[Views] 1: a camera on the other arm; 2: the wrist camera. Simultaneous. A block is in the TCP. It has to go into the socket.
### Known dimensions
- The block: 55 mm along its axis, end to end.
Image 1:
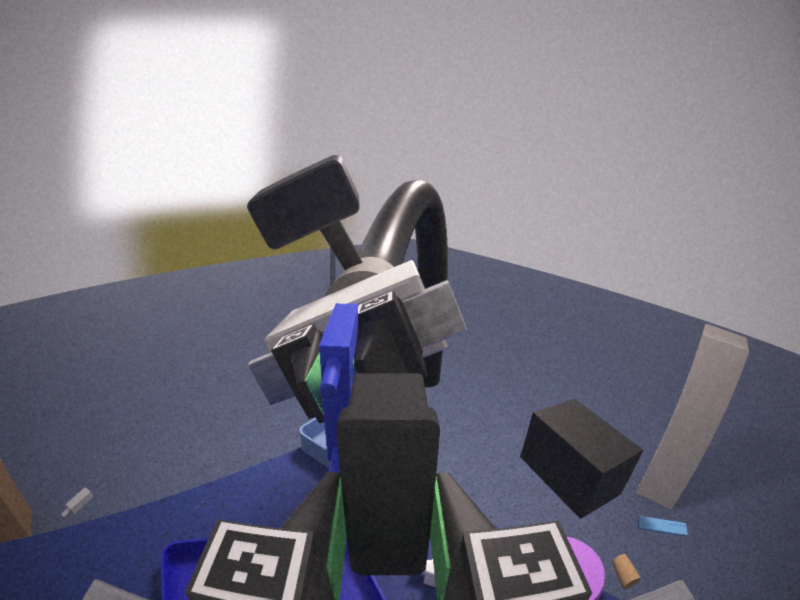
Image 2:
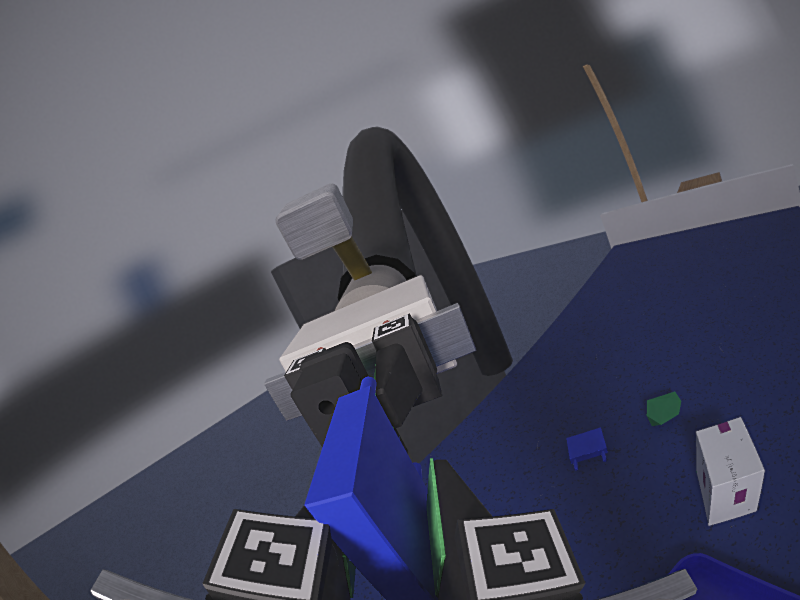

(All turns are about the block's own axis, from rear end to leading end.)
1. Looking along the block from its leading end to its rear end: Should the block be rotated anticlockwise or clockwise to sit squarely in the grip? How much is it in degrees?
Anticlockwise, 25°
